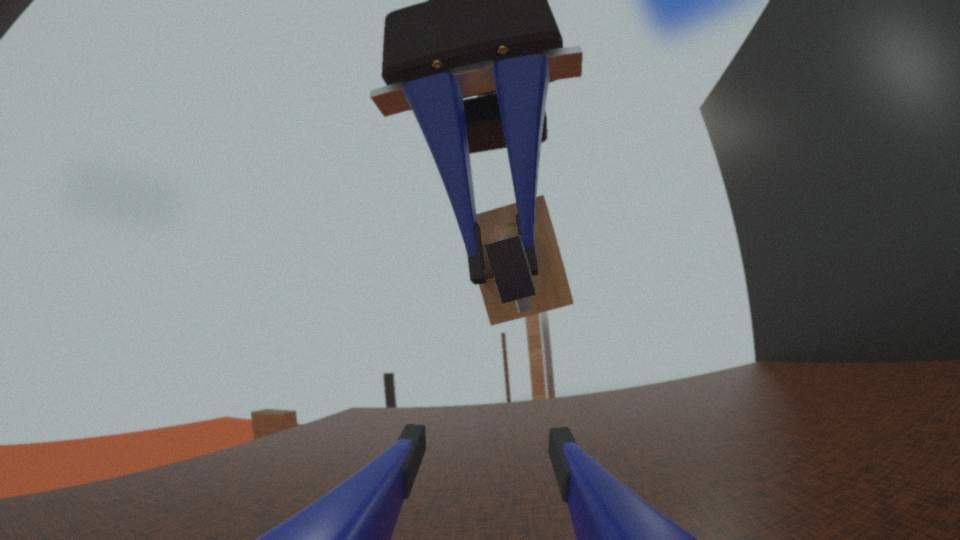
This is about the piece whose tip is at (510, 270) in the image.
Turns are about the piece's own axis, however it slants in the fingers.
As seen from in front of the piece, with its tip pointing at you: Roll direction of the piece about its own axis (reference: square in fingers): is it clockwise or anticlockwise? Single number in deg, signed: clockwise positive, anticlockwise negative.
-6

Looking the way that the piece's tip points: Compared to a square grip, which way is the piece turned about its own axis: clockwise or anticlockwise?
clockwise

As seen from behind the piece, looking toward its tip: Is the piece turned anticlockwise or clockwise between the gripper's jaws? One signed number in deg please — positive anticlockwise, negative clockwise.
-6
